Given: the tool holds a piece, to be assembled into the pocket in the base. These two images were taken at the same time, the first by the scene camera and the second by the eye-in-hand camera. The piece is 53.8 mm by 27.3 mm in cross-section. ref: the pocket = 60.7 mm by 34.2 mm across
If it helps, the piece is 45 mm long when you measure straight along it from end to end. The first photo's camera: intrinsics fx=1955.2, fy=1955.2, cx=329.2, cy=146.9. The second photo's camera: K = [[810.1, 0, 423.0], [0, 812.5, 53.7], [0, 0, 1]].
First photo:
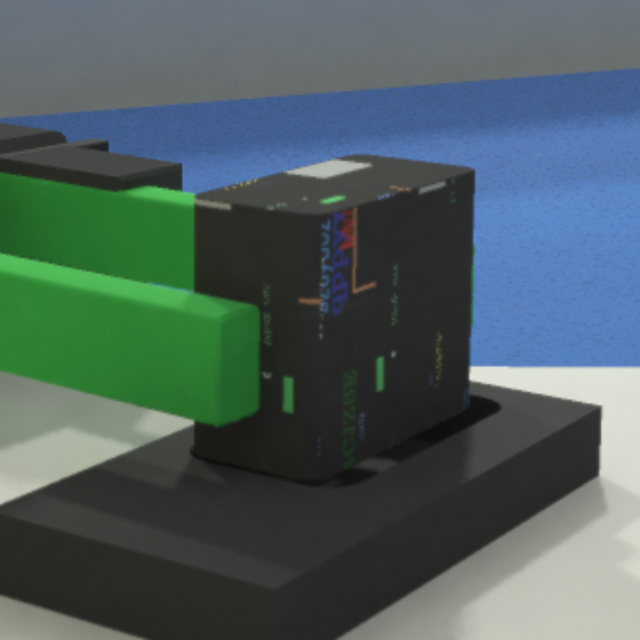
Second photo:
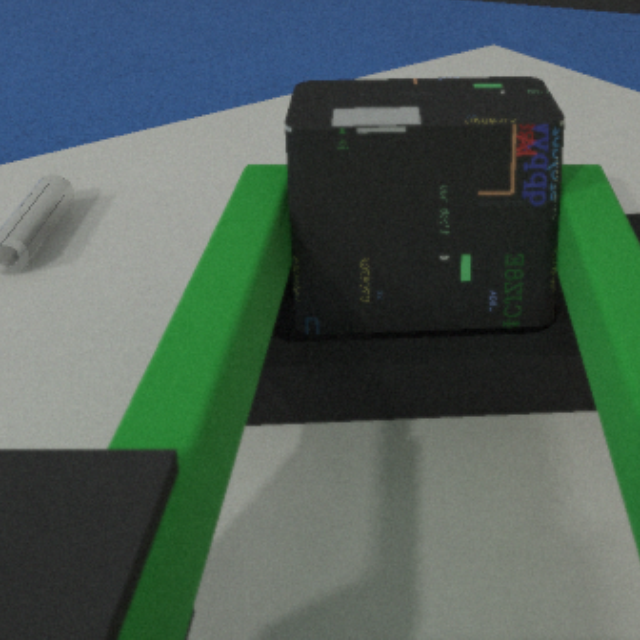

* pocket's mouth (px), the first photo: (351, 427)
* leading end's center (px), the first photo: (336, 428)
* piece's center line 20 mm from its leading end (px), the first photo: (338, 320)
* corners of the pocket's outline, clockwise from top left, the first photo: (172, 453), (361, 373), (515, 403), (339, 493)
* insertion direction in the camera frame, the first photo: [-0.01, 0.99, 0.17]
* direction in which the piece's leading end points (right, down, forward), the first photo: [-0.01, 0.99, 0.17]
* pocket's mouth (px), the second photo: (411, 289)
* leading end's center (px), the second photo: (422, 292)
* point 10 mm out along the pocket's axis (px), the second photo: (411, 249)
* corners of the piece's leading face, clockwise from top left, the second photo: (304, 262), (532, 255), (557, 326), (293, 336)
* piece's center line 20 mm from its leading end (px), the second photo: (422, 210)
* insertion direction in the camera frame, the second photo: [0.00, 0.96, 0.30]
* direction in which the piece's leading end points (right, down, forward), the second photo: [0.00, 0.96, 0.30]
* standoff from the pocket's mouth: 0 mm
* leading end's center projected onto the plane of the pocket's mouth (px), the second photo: (422, 293)
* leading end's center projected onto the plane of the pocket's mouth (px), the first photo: (336, 429)

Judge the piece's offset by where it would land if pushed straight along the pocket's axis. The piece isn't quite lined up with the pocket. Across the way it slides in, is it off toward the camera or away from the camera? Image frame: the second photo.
toward

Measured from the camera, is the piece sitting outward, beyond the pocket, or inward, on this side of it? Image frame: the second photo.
Inward

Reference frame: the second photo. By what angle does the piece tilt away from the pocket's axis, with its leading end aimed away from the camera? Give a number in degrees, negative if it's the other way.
0.0

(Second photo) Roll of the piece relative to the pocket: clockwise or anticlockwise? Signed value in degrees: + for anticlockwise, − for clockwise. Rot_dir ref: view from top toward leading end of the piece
0.0

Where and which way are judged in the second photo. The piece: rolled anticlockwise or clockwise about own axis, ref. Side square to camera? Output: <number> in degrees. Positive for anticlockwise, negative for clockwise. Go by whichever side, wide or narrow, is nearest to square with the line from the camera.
3.3

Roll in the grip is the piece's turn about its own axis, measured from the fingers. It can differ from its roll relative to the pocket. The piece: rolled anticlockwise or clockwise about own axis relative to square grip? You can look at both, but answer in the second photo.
anticlockwise

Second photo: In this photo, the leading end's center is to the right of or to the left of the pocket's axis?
right

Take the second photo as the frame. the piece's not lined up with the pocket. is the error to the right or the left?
to the right
